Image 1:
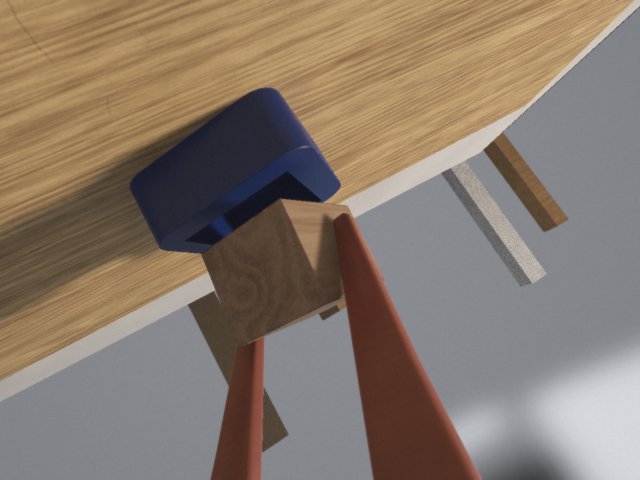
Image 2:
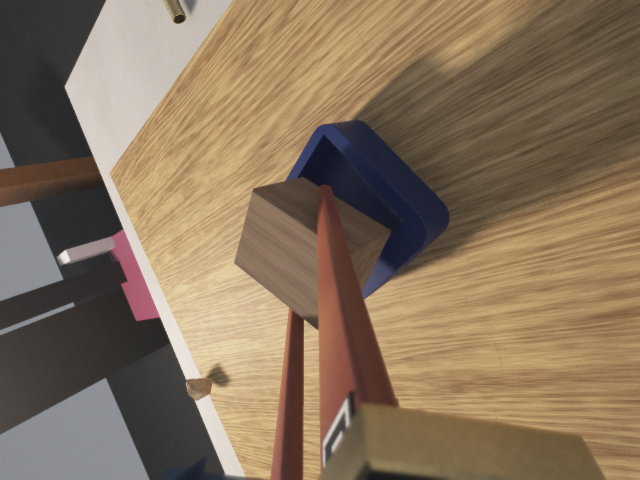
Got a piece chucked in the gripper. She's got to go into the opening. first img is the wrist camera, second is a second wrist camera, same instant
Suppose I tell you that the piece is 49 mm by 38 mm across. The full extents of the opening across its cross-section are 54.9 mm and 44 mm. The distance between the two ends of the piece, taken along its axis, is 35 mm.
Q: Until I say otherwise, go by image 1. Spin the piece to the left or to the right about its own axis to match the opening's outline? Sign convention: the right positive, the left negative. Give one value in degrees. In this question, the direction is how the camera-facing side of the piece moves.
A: +17
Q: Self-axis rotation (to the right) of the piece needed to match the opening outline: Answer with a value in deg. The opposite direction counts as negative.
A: +17
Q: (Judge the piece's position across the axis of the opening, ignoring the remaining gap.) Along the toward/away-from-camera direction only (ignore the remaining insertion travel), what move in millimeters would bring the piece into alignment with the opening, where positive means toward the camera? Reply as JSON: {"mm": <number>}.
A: {"mm": -10.6}
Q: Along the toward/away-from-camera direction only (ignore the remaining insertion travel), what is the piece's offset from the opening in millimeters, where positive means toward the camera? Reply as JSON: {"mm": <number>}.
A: {"mm": 10.6}
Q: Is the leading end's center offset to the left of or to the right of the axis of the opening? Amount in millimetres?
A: 4.0 mm right
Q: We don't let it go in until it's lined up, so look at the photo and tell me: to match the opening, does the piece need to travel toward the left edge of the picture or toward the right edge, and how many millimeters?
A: Toward the left edge, 4.0 mm
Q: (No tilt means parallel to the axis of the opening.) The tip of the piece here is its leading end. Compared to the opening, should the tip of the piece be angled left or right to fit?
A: Left.
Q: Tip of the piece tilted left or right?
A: Right
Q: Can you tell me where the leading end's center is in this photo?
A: [280, 226]
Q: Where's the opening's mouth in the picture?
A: [263, 217]
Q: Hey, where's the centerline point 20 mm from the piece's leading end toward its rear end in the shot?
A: [301, 274]
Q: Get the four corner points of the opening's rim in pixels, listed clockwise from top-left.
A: [184, 241], [287, 171], [321, 200], [246, 249]
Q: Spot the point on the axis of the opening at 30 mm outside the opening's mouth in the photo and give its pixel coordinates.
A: [299, 280]
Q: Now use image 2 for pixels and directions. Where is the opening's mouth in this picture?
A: [338, 208]
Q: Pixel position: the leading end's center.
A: [331, 237]
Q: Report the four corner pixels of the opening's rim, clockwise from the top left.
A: [323, 134], [405, 221], [351, 277], [284, 198]
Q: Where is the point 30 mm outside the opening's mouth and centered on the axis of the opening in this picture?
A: [296, 225]
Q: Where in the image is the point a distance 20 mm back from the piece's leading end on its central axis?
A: [306, 249]
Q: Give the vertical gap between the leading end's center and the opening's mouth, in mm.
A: 9.7
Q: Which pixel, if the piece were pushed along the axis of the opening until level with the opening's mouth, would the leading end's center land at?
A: [343, 231]
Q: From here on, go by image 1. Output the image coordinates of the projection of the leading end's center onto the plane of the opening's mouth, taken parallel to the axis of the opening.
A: [267, 205]
